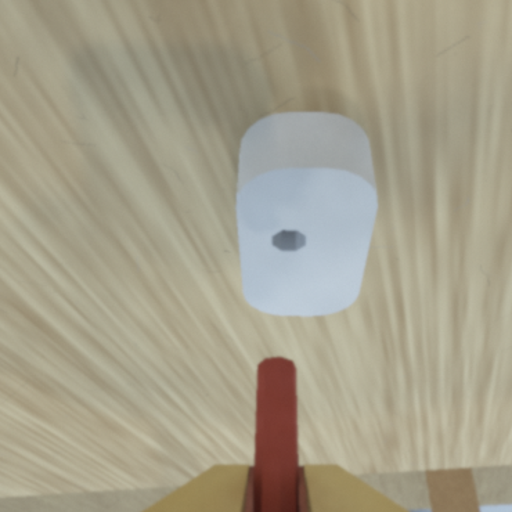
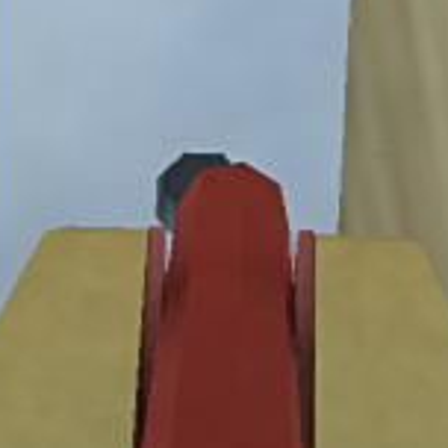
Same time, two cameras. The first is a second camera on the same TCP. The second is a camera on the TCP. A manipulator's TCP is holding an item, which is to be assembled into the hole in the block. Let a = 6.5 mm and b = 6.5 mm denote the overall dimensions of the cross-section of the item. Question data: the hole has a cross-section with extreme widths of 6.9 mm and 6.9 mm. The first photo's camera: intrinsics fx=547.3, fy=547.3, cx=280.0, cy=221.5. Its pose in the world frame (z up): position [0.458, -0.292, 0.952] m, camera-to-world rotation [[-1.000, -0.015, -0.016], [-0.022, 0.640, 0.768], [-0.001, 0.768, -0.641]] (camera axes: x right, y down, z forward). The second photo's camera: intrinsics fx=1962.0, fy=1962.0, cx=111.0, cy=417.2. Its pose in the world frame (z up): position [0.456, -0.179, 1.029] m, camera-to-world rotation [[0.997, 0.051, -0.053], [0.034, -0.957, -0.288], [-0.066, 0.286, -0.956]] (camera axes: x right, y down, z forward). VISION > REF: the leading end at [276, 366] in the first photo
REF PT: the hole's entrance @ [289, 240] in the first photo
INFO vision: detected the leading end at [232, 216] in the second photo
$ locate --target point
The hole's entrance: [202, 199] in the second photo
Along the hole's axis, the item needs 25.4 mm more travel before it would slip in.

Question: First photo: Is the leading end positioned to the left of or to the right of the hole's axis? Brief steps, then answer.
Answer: Leading end at [276, 366], hole at [289, 240]
Gap along the axis ≈ 25.4 mm
Pushed straight in, it lands at [277, 251]
Its miss has a component of 11.6 px to the left
Scale that way ≈ 4.9 px/mm
Offset = 11.6 / 4.9 = 2.4 mm
=> Left

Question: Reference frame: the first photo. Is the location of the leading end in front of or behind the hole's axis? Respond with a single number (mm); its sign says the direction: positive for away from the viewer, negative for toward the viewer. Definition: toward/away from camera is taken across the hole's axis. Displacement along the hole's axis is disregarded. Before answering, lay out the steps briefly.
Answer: Leading end at [276, 366], hole at [289, 240]
Gap along the axis ≈ 25.4 mm
Pushed straight in, it lands at [277, 251]
Its miss has a component of 10.6 px away from the viewer
Scale that way ≈ 2.97 px/mm
Offset = 10.6 / 2.97 = 3.6 mm
=> +3.6

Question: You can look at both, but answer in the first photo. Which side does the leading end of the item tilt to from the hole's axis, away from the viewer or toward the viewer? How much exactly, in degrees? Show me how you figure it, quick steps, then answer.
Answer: If it were straight, the item would be seen about 65° from end-on
It's seen about 60° from end-on
Its tail end leans 65 - 60 = 5° toward the viewer, so its leading end points away from the viewer
=> 5° away

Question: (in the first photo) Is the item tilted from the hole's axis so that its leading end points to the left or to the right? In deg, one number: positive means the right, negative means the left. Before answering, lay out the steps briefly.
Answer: Leading end at [276, 366]
20 mm back along its center line: [276, 485]
If it were straight, that would be at [276, 488]
The difference has a component of 0.3 px to the right
At about 6.57 px/mm, that's 0.3 / 6.57 = 0.0 mm
Its tail end leans asin(0.0 / 20) = 0° that way
=> 0
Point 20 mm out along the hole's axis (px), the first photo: [290, 329]
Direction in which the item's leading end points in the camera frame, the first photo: [0.00, -0.71, 0.70]
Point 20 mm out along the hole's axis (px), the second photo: [195, 254]
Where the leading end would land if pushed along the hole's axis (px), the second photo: [235, 151]

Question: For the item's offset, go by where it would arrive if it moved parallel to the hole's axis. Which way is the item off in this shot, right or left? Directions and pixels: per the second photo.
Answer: It's off to the right.

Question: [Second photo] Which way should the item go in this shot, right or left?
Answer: It should go left.
